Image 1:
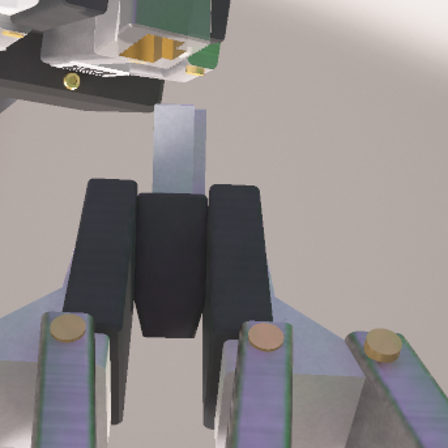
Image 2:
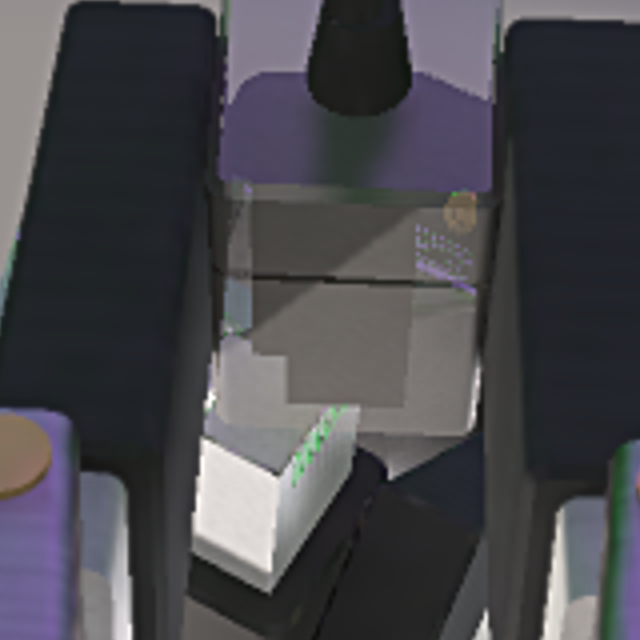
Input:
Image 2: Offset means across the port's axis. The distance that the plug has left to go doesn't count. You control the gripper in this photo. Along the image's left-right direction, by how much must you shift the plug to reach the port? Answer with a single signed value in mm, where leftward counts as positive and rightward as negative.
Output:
-4.2 mm

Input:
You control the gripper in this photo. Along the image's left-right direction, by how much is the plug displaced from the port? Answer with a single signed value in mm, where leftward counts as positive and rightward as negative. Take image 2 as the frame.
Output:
+4.2 mm

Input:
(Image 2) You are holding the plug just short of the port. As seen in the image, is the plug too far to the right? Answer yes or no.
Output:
No

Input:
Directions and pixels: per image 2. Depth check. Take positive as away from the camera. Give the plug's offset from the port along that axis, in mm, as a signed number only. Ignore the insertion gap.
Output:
+1.4

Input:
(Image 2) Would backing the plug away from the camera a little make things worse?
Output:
Yes

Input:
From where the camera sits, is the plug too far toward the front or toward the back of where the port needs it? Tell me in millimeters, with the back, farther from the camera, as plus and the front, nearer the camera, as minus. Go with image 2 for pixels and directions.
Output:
+1.4 mm

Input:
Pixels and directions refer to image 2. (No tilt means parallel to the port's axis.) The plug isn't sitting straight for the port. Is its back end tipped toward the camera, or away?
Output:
Toward

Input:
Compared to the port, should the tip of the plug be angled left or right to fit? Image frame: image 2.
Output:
Left.
